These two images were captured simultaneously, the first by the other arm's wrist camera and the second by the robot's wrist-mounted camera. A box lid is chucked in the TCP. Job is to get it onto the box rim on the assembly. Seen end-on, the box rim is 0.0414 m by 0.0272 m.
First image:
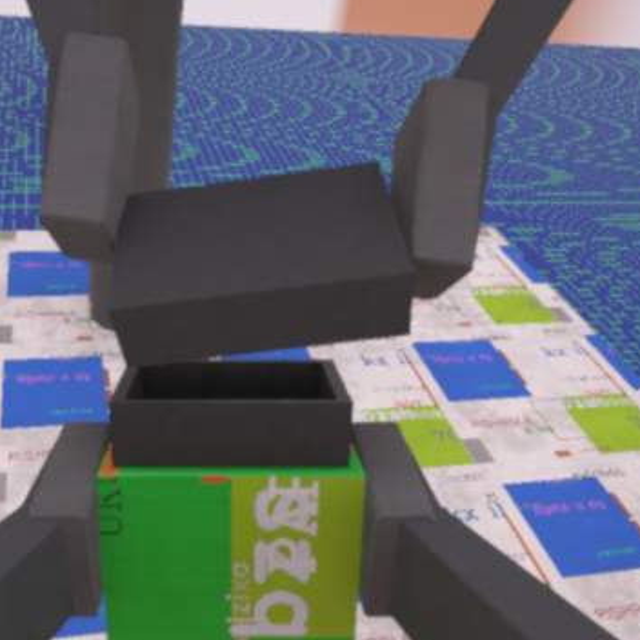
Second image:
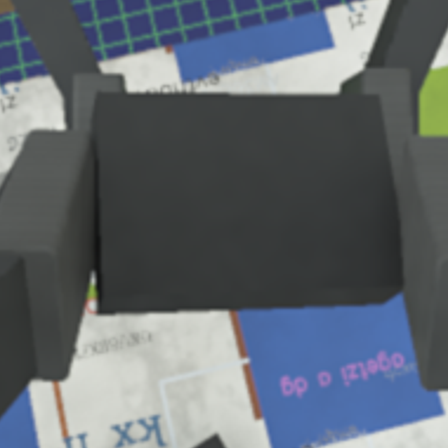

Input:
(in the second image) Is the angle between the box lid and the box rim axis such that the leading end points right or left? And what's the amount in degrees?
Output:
left, 7°
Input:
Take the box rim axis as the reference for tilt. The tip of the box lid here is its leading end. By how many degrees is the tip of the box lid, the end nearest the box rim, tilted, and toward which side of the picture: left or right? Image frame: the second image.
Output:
7° to the left
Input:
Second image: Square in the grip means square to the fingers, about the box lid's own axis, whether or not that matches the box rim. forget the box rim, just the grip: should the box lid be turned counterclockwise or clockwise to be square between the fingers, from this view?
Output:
clockwise
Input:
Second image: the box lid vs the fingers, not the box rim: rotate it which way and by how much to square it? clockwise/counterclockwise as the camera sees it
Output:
clockwise, 6°
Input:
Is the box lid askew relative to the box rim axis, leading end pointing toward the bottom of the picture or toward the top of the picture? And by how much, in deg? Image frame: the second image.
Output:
down, 29°
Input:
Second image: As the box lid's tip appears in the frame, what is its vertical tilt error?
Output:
Tip tilted down
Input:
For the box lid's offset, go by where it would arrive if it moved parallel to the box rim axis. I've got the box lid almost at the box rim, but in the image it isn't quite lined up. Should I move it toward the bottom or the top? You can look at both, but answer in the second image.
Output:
bottom
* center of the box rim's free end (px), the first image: (230, 379)
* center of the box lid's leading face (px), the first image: (260, 291)
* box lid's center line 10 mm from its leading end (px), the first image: (254, 243)
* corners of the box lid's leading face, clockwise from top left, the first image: (137, 253), (377, 222), (410, 336), (126, 369)
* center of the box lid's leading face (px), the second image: (234, 213)
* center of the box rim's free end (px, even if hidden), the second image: (254, 213)
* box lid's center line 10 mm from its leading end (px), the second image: (247, 193)
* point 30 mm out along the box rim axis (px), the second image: (277, 250)
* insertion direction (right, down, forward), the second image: [-0.07, -0.06, 1.00]
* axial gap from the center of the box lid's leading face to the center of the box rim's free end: 17 mm
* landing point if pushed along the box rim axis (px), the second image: (225, 196)
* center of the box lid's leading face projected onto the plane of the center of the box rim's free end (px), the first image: (259, 384)
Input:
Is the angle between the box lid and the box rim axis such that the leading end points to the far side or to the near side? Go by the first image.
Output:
far side
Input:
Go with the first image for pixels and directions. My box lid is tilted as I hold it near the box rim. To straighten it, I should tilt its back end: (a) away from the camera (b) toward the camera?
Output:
a
